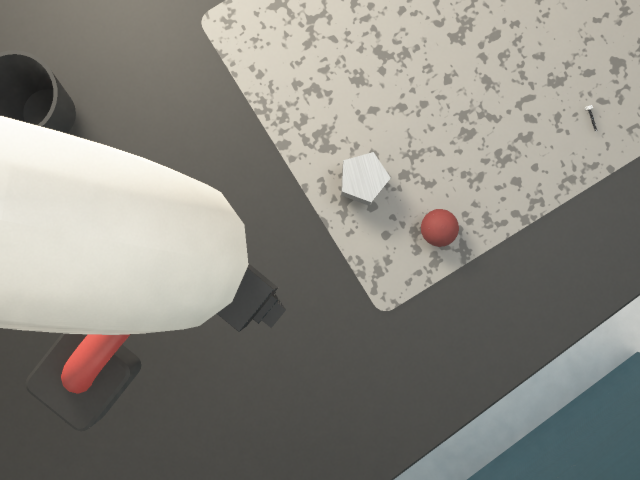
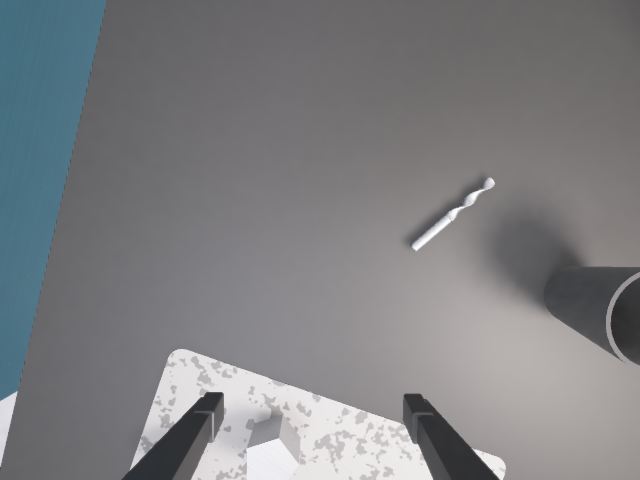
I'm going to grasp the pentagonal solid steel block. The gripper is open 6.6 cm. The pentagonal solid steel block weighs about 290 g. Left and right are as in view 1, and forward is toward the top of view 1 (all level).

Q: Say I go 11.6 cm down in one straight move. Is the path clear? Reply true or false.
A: true
